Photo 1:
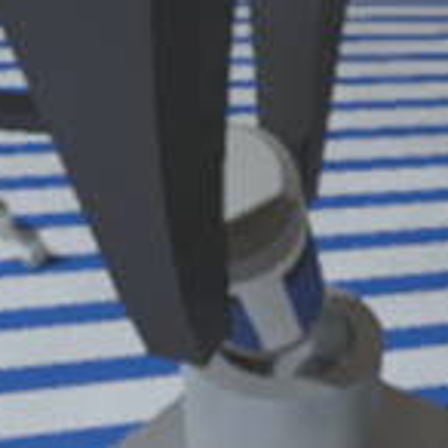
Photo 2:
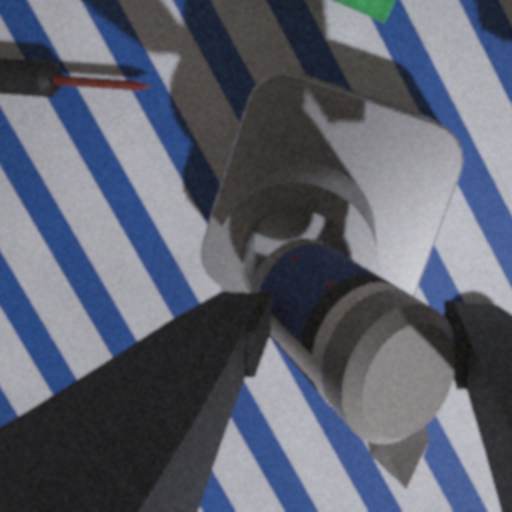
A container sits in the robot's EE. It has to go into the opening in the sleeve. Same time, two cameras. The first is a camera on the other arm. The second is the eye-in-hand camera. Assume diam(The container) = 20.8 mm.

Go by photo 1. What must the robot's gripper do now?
Tilt the container's rear end 9° right and 32° to the far side, pivoting on its leading end. Move the container 2.6 mm right. Then slide it straight in.
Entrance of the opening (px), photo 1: (283, 333)
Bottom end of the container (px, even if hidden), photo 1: (268, 304)
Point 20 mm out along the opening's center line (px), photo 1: (284, 231)
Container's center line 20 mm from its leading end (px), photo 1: (245, 251)
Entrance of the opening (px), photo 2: (295, 262)
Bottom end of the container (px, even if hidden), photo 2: (294, 284)
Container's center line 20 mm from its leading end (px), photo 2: (343, 324)
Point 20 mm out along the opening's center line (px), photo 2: (281, 303)
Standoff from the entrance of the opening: 5.7 mm
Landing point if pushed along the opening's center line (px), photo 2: (297, 274)
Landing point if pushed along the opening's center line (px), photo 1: (268, 331)
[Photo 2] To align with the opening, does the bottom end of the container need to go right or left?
Left
